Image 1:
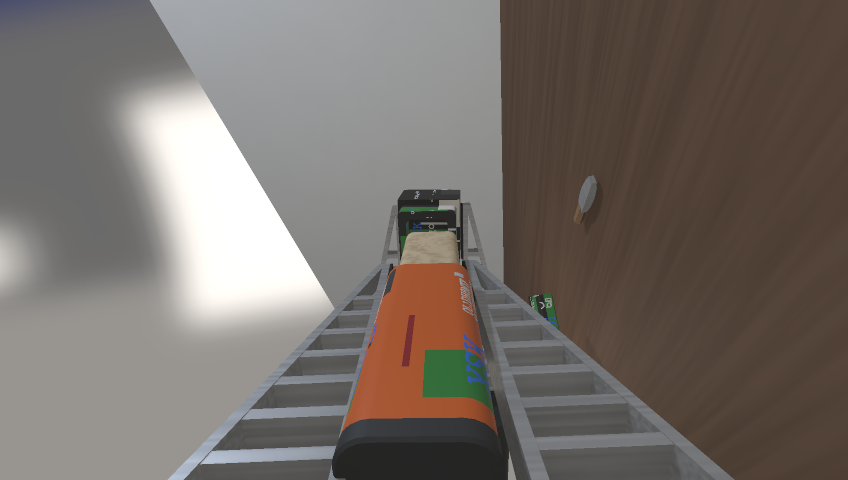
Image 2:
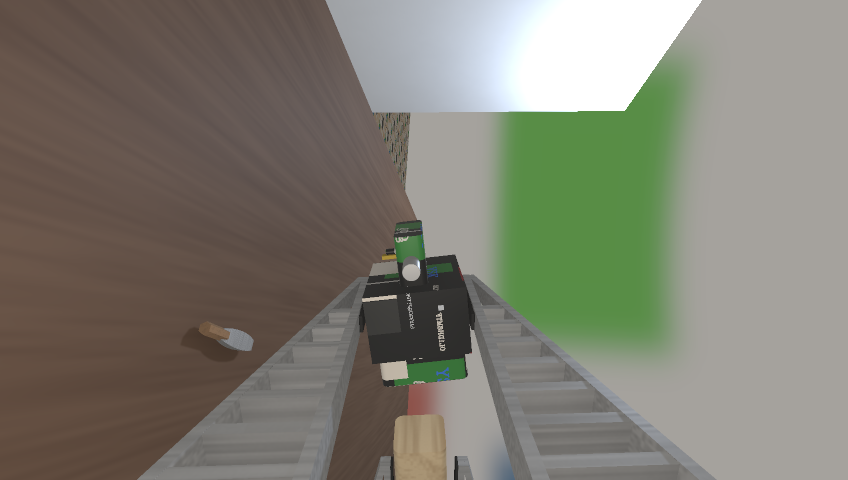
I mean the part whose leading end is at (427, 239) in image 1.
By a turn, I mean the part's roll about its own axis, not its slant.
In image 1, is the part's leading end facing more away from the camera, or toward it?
toward
